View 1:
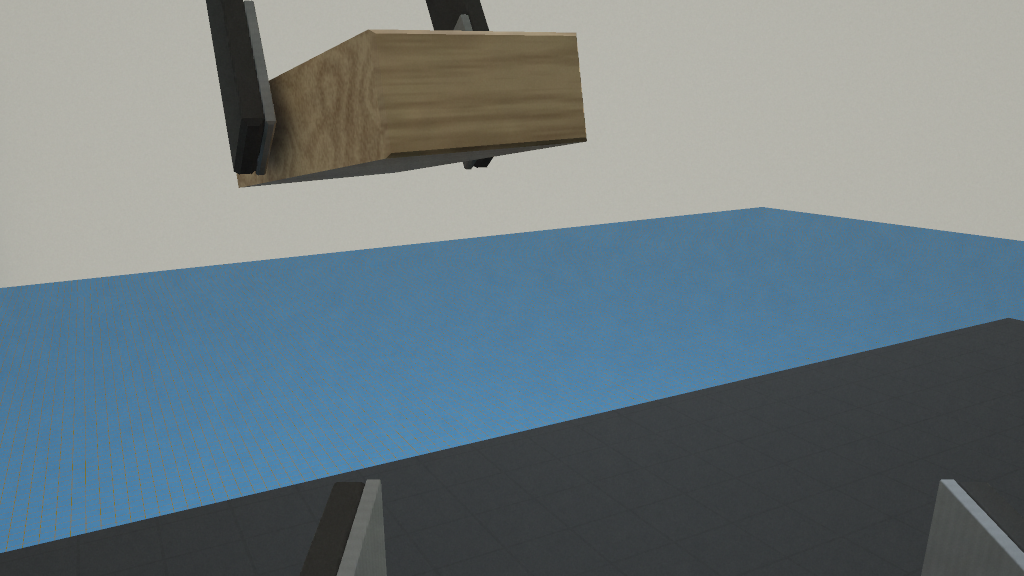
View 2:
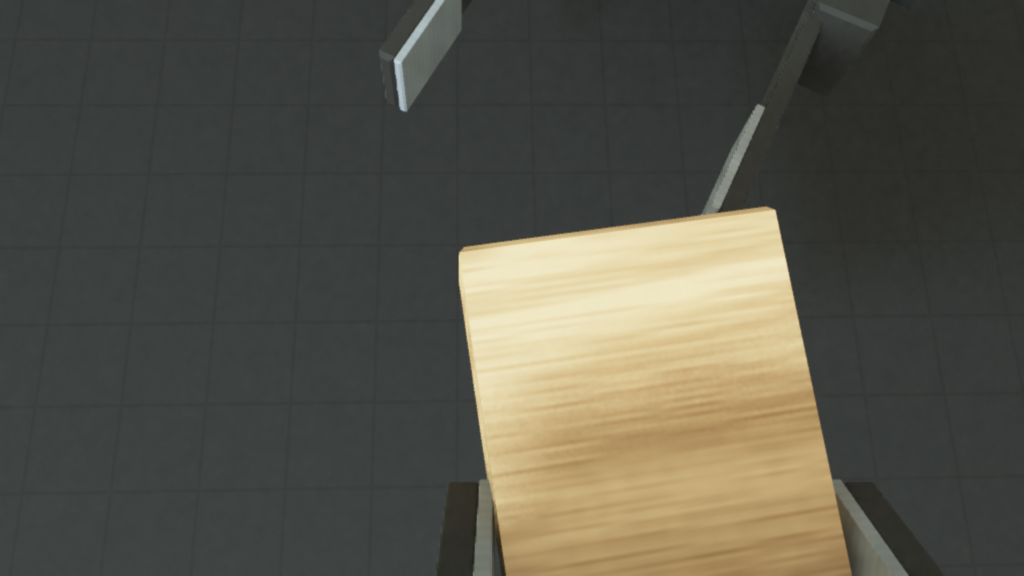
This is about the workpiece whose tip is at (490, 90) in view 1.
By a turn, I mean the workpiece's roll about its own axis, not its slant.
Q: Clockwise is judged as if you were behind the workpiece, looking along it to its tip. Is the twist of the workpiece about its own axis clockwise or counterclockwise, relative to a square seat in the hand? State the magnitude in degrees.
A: clockwise, 4 deg
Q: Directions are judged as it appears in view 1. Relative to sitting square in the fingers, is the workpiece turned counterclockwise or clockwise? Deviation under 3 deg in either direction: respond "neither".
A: counterclockwise
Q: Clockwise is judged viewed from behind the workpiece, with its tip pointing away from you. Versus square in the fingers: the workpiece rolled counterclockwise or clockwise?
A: clockwise
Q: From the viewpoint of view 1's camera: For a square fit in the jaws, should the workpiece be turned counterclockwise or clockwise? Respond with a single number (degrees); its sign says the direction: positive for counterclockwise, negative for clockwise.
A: -4
